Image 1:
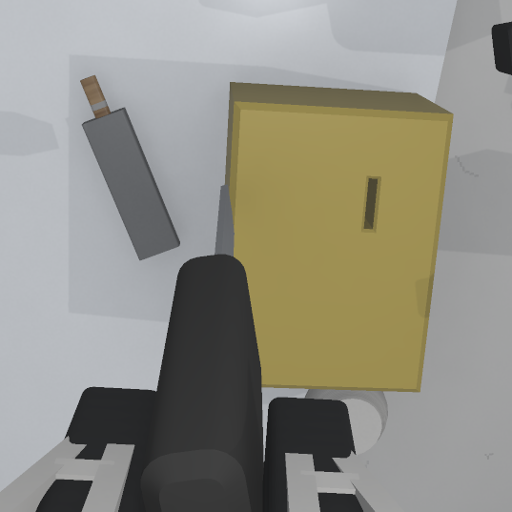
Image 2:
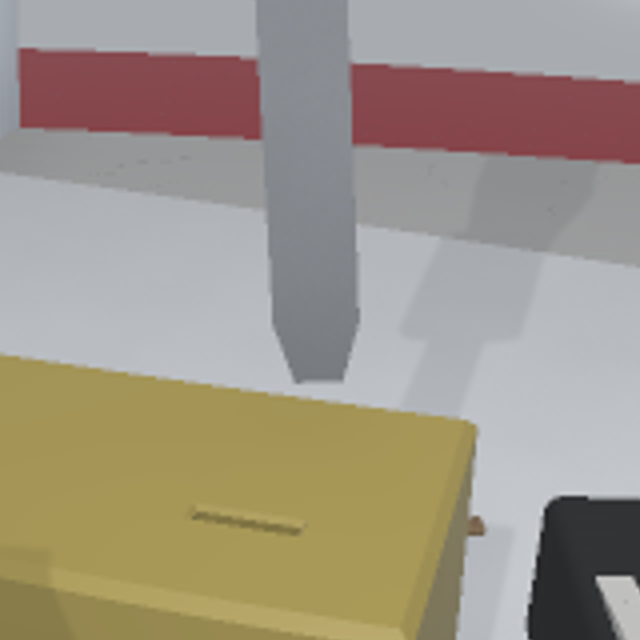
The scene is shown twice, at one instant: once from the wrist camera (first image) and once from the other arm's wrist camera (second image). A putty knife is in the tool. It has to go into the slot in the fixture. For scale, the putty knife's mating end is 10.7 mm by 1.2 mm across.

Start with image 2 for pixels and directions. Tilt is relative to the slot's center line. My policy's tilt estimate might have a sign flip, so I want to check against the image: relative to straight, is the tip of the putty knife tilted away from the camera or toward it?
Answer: The tip is tilted toward the camera.
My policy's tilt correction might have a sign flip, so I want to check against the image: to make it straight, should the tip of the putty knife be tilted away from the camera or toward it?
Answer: The tip should be tilted away from the camera.
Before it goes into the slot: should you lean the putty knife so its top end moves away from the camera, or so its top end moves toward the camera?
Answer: toward
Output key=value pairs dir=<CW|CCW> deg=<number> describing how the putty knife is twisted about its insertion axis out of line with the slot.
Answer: dir=CCW deg=12
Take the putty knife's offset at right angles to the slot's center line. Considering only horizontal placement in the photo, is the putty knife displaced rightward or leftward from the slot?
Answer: It's displaced rightward.
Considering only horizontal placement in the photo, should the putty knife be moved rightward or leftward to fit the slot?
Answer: It should be moved leftward.
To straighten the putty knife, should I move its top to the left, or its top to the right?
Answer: Top to the right
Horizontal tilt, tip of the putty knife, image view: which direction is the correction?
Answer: Left
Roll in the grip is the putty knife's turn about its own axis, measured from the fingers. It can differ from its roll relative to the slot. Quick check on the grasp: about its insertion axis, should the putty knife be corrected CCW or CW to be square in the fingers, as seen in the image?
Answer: CW
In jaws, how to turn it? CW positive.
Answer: +12°
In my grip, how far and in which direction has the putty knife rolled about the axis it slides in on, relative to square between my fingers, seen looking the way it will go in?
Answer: 12° counterclockwise
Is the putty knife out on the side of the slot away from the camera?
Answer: Yes
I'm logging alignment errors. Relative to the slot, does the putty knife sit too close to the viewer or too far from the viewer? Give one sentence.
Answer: It sits too far from the viewer.
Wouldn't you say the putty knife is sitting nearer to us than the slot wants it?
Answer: No
